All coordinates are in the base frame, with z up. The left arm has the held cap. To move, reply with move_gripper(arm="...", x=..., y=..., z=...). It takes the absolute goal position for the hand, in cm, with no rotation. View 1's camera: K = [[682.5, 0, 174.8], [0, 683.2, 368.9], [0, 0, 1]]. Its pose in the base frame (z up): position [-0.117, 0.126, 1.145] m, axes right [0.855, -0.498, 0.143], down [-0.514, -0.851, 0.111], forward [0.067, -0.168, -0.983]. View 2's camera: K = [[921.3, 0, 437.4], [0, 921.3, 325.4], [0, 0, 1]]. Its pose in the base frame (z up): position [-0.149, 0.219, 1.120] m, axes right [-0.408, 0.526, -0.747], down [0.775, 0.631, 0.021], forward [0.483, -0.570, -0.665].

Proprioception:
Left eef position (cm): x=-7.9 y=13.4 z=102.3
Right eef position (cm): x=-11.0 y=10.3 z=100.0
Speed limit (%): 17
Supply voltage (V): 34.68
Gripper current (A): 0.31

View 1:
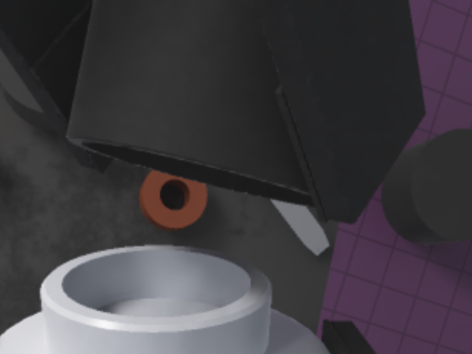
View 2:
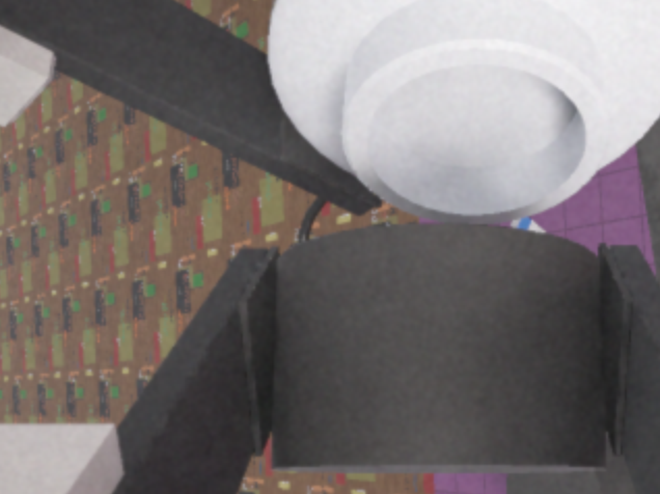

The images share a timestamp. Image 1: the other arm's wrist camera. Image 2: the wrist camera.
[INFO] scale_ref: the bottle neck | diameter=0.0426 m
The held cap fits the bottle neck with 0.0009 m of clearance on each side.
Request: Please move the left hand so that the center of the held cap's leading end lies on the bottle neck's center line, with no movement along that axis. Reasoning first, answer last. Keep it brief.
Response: Now at x=-7.9 y=13.4 z=102.3
Move by x=-0.8 y=0.4 z=0.0
x: -7.9 - 0.8 = -8.7
y: 13.4 + 0.4 = 13.8
z: 102.3 + 0.0 = 102.3
Answer: move_gripper(arm="left", x=-8.7, y=13.8, z=102.3)
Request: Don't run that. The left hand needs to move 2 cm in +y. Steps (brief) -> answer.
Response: Now at x=-7.9 y=13.4 z=102.3
Move by x=0.0 y=2.0 z=0.0
x: -7.9 + 0.0 = -7.9
y: 13.4 + 2.0 = 15.4
z: 102.3 + 0.0 = 102.3
Answer: move_gripper(arm="left", x=-7.9, y=15.4, z=102.3)
